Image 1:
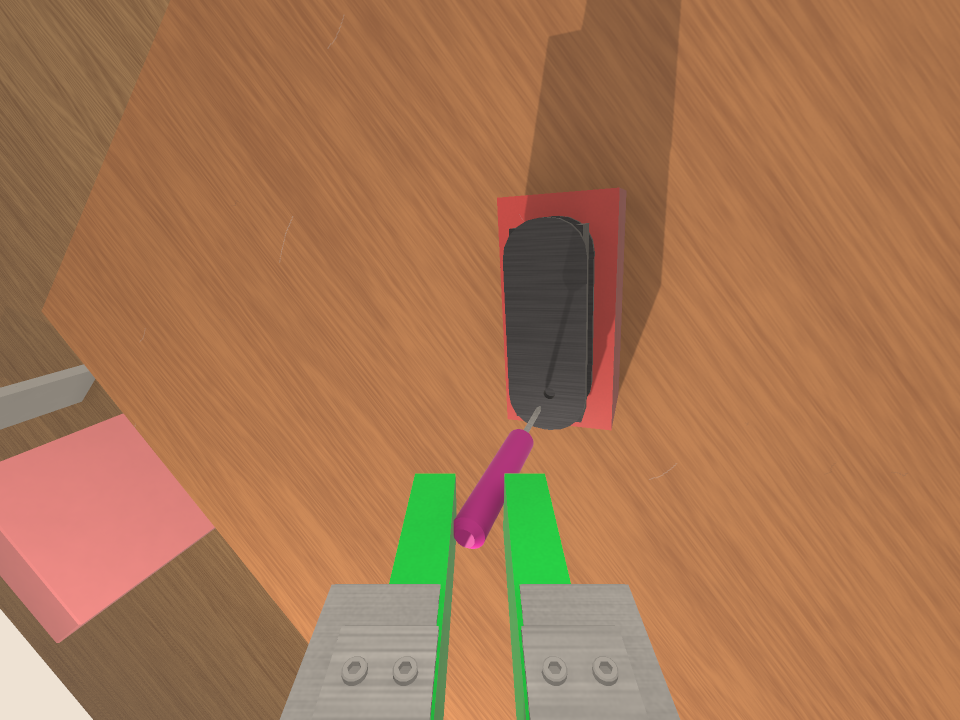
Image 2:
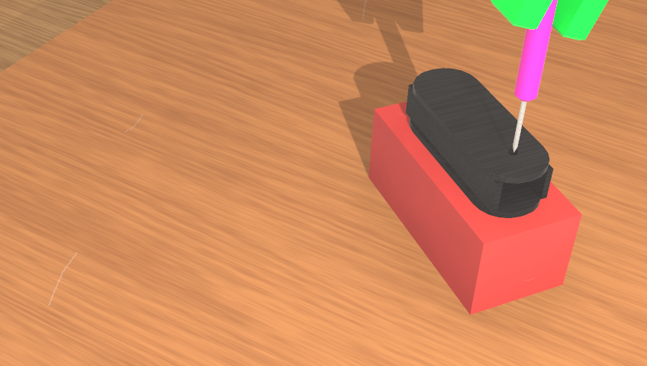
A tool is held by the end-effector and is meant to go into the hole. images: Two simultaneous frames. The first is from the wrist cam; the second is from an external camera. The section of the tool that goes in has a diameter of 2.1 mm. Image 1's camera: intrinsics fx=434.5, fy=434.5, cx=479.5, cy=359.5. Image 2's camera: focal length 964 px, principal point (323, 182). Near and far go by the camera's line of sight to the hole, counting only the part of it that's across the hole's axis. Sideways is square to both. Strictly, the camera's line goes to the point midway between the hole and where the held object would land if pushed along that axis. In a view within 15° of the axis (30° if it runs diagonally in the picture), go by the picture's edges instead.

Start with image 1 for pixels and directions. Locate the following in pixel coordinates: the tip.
(540, 406)
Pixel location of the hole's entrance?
(549, 393)
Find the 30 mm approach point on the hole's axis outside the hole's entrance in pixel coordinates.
(531, 425)
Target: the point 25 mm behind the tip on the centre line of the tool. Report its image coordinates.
(524, 434)
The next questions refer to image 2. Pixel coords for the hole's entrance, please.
(512, 151)
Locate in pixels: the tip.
(513, 152)
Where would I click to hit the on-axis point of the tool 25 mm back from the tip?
(523, 104)
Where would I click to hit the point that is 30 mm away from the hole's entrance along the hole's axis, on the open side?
(524, 95)
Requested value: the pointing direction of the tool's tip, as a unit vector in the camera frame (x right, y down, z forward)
[-0.03, 0.77, 0.64]
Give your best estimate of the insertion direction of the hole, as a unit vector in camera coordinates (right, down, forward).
[-0.03, 0.77, 0.64]
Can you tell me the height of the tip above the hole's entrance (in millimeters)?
3.9
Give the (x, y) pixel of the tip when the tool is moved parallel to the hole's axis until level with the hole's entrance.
(512, 159)
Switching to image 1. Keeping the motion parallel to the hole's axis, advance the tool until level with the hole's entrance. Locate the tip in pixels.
(542, 402)
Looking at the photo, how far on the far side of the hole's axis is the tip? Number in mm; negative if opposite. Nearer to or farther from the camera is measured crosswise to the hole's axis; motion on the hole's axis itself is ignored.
5.3
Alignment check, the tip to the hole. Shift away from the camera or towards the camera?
Towards
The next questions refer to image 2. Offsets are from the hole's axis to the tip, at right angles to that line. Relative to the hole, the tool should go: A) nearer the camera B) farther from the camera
B
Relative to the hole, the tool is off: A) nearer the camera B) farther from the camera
A
